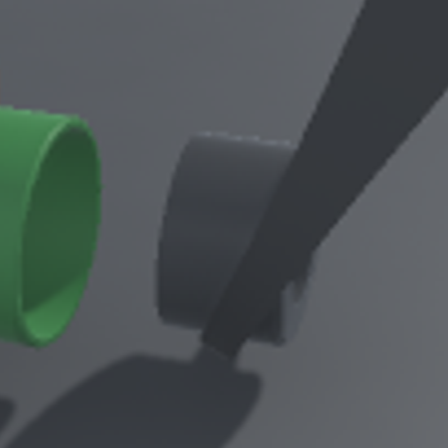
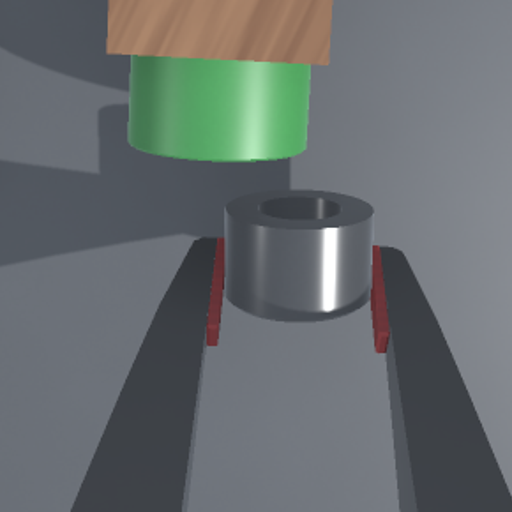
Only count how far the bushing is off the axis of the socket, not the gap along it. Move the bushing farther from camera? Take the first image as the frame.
No
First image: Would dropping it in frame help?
Yes
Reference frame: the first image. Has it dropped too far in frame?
No
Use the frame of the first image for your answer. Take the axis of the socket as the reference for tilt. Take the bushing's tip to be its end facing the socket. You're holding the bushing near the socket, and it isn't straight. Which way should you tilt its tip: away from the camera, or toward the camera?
away
